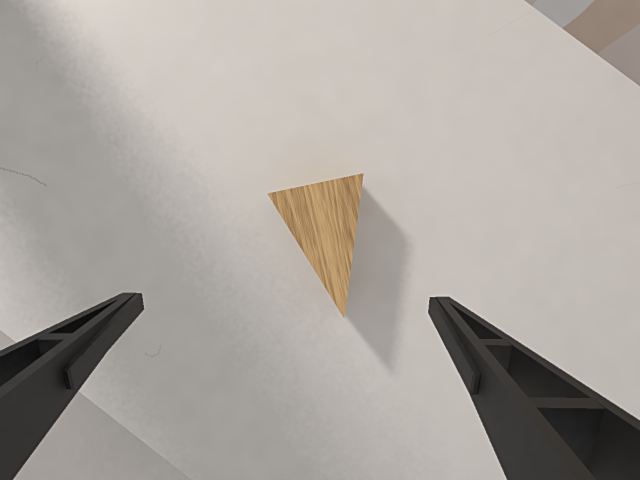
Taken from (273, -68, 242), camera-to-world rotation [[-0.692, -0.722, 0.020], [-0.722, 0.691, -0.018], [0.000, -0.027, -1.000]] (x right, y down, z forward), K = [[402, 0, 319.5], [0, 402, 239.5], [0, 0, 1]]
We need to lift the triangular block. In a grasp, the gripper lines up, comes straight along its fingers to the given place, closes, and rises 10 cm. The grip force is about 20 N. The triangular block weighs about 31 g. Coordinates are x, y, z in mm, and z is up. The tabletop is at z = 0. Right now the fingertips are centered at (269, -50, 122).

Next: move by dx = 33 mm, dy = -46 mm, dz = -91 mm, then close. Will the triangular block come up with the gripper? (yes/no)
no

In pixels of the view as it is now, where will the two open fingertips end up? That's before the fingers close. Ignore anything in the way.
(240, 173) and (400, 175)

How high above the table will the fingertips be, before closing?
31 mm

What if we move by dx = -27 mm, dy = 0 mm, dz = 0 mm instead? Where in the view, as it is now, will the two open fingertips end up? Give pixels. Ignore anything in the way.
(205, 366) and (491, 370)

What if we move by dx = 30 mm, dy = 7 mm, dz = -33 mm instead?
(114, 246) and (337, 249)

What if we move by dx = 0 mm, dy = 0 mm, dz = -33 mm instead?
(181, 290) and (405, 293)

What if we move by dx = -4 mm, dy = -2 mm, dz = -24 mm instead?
(185, 297) and (422, 300)

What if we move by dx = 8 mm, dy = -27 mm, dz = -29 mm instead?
(215, 225) and (443, 228)

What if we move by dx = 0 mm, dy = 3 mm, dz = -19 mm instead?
(161, 299) and (407, 302)

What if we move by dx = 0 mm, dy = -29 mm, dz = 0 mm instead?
(213, 234) and (496, 238)

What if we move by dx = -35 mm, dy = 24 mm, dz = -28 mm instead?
(194, 405) and (426, 408)
